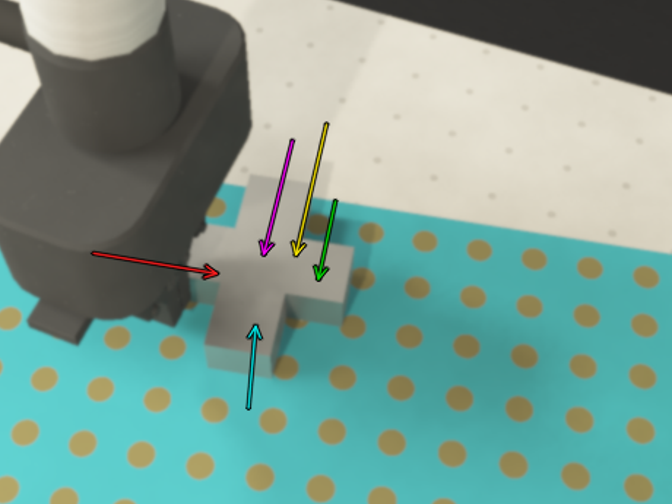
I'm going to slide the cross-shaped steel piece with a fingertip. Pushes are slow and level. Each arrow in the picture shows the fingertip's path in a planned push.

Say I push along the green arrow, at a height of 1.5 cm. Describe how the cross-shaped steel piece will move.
It slides, and turns clockwise by about 25° (seen from above).

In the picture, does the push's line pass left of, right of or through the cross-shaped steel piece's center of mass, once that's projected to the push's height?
Right of it

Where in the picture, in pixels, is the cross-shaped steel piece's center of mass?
(260, 273)

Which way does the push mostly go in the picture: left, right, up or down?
down
